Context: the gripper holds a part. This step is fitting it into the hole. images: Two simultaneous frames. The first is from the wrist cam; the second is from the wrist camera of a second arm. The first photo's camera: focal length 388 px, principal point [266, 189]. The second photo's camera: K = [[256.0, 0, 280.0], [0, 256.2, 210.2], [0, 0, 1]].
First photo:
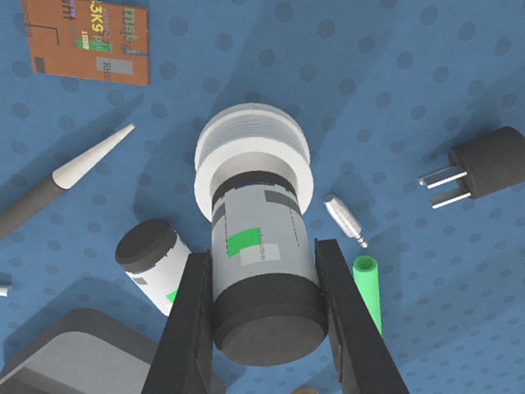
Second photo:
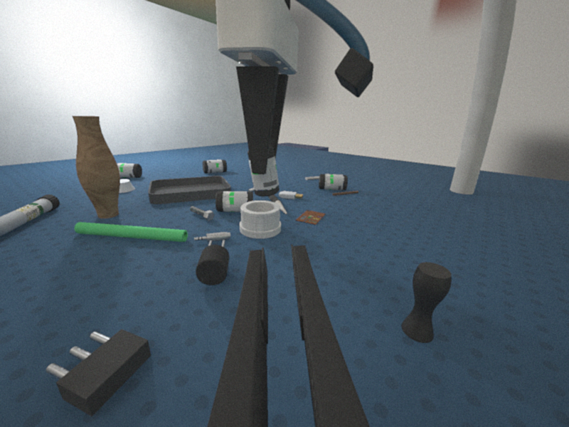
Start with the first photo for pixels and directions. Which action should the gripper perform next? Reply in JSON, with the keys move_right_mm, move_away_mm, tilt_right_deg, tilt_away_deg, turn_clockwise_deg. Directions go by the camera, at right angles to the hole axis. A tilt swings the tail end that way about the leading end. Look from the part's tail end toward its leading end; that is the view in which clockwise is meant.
{"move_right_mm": 0.4, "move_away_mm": 8.9, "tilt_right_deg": -3, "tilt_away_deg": -9, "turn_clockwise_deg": 0}
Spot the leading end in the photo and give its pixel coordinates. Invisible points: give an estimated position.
[254, 199]
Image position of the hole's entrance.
[254, 191]
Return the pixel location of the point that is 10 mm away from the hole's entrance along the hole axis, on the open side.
[255, 205]
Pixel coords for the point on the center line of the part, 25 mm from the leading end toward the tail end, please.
[261, 254]
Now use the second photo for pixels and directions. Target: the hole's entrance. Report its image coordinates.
[260, 206]
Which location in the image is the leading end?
[267, 192]
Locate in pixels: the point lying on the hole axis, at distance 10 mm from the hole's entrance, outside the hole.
[260, 199]
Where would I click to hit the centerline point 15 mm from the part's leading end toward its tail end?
[265, 181]
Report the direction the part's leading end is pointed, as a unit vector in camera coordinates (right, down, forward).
[0.13, 0.92, 0.36]
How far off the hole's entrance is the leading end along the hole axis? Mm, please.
19.2 mm
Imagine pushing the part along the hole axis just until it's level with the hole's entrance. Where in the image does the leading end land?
[267, 207]
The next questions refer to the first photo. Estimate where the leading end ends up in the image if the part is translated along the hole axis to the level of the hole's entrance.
[252, 173]
